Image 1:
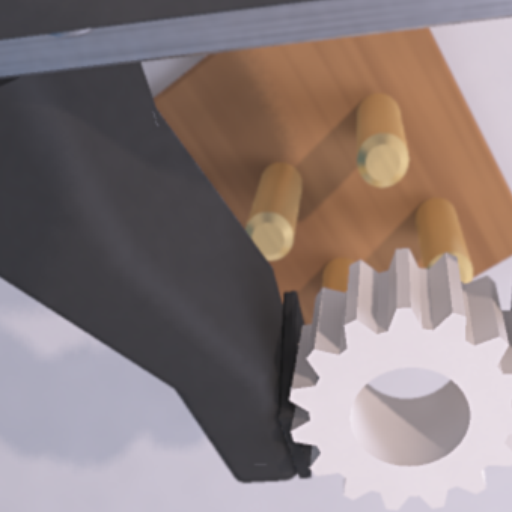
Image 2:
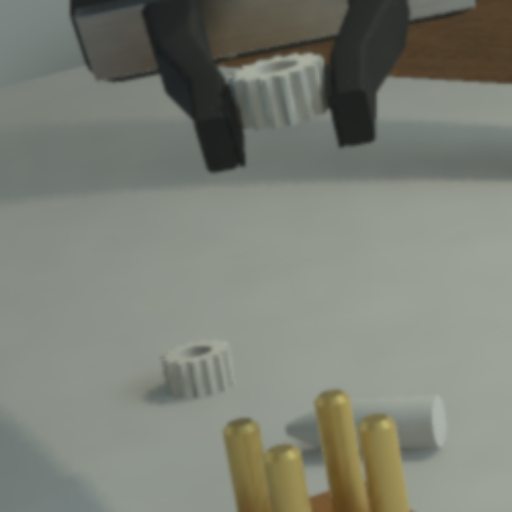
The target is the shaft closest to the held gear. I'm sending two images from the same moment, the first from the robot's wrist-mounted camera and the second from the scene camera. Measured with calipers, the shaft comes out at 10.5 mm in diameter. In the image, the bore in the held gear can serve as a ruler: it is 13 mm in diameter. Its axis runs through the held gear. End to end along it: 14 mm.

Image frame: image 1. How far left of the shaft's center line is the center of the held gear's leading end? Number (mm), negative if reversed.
-1
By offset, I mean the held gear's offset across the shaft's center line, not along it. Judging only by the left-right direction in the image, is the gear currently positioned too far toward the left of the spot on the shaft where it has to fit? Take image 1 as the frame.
No
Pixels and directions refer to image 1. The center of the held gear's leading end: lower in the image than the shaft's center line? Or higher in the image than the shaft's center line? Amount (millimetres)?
0 mm
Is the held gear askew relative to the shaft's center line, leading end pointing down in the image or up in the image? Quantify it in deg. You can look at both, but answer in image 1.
3 degrees up
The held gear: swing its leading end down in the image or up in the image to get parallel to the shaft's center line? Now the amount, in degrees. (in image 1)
3 degrees down
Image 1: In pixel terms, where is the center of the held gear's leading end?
x=408, y=353
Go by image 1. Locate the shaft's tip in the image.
x=383, y=163
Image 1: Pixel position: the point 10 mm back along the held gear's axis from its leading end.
x=409, y=398
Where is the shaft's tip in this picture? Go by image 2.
x=330, y=393
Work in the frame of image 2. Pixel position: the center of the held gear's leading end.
x=285, y=115
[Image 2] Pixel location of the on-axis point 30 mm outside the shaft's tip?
x=313, y=294
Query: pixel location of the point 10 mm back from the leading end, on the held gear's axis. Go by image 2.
x=278, y=80
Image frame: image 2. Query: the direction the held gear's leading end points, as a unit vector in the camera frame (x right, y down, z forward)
[0.20, 0.94, 0.26]
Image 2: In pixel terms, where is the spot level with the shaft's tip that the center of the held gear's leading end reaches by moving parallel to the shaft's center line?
x=333, y=394
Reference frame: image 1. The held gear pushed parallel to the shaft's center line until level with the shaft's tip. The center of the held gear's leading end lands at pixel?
x=386, y=165
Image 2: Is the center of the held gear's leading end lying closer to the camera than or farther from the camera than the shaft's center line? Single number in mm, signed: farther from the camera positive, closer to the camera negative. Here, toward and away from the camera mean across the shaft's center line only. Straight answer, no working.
-1
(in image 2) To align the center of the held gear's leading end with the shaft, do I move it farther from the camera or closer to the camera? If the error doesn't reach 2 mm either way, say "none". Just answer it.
none
